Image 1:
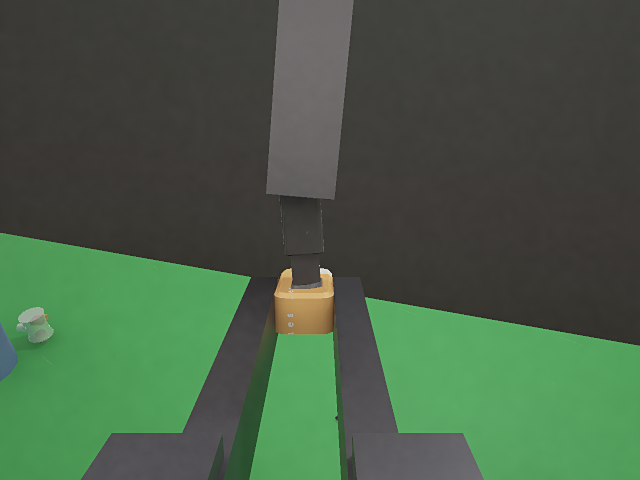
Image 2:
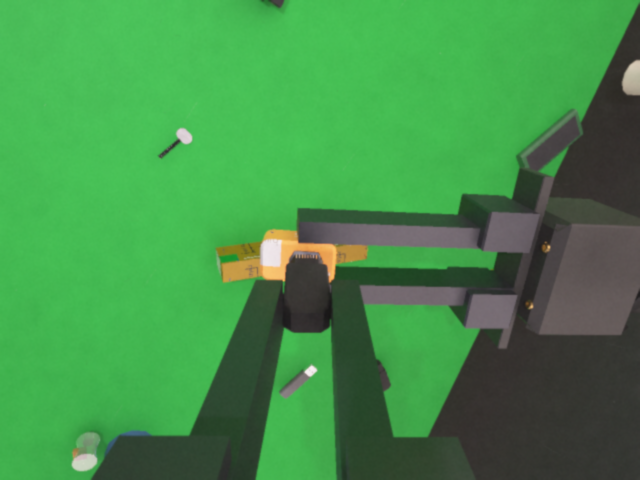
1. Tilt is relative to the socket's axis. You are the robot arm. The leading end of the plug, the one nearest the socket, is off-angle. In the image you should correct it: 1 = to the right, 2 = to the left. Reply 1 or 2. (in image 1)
2
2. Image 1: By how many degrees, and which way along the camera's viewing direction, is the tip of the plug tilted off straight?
2.9° away from the camera
